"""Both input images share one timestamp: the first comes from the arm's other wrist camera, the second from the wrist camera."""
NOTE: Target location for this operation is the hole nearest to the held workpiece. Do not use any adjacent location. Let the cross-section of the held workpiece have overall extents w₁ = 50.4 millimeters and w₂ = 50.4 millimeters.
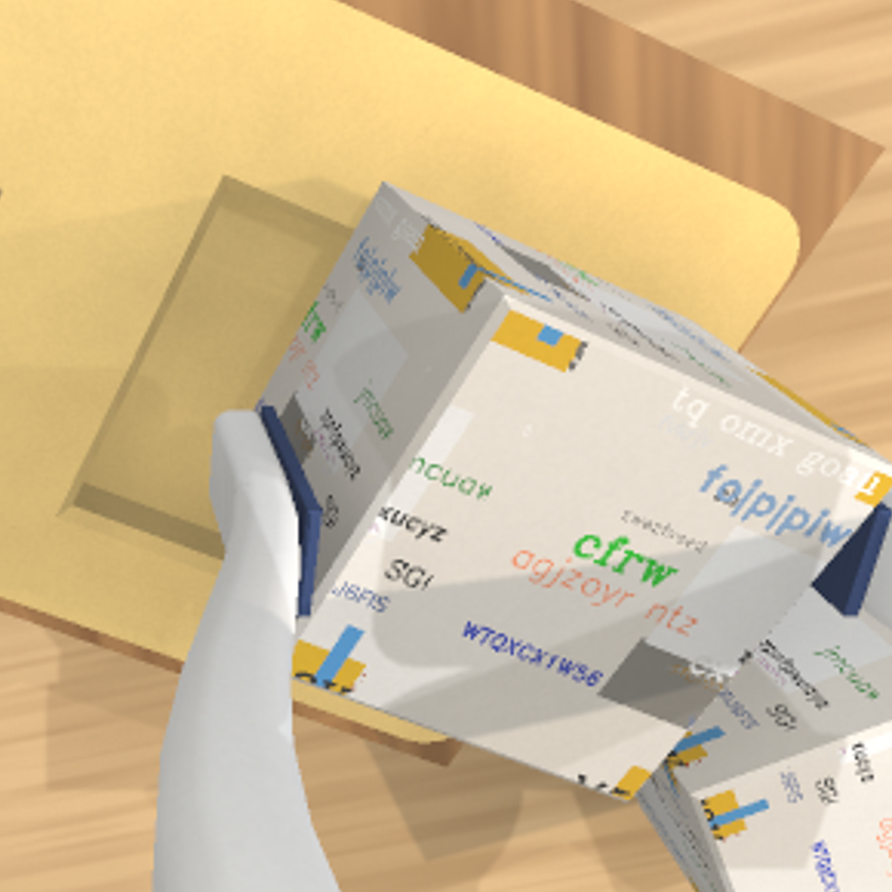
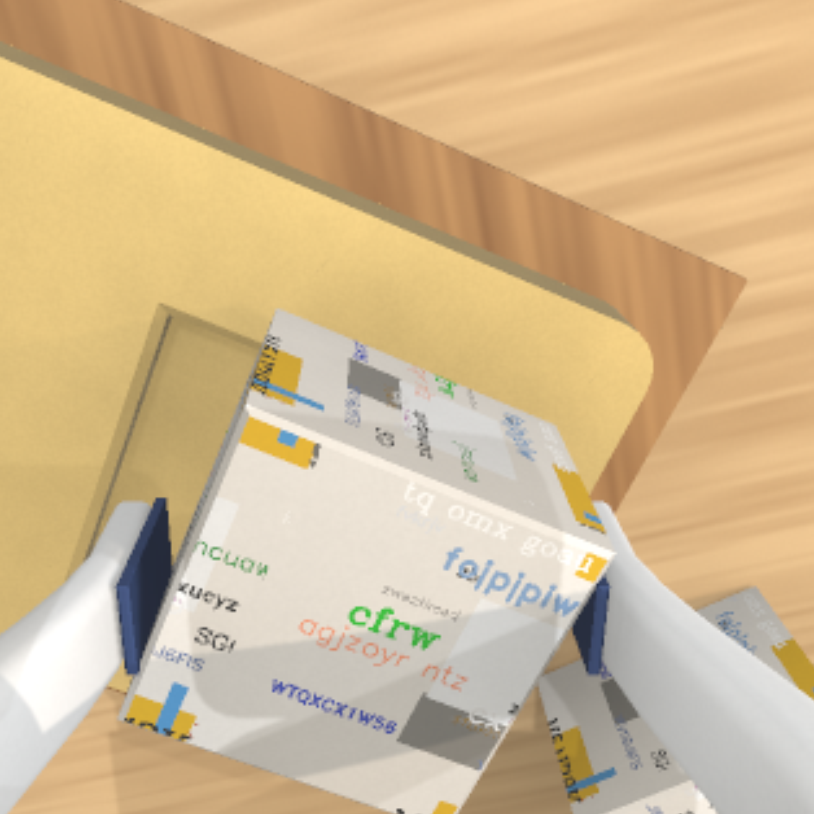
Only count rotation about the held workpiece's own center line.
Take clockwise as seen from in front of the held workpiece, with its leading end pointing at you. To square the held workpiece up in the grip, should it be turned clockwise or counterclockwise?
Clockwise
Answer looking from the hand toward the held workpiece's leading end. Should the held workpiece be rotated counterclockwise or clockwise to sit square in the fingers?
Counterclockwise
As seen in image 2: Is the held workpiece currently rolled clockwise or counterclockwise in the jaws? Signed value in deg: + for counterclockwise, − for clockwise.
-23
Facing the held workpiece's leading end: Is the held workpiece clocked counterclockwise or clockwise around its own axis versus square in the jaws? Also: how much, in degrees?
23 deg counterclockwise
